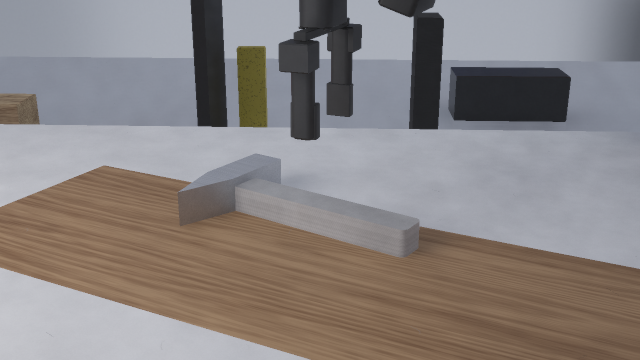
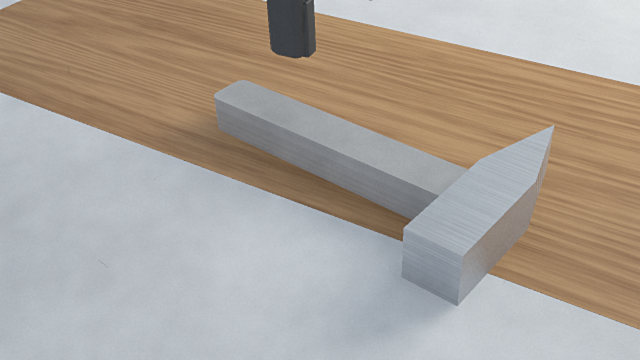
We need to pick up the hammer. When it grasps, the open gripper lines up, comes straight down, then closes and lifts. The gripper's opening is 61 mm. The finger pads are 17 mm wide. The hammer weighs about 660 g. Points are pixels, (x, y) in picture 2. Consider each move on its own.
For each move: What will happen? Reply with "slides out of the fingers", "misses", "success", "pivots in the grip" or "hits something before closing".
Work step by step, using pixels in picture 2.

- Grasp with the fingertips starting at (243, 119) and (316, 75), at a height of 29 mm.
Way in: clear.
Between the pads: nothing. They close 7 mm short of it.
Answer: misses

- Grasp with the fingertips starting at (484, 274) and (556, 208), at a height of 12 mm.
Way in: a finger hits the hammer at (469, 250).
Answer: hits something before closing
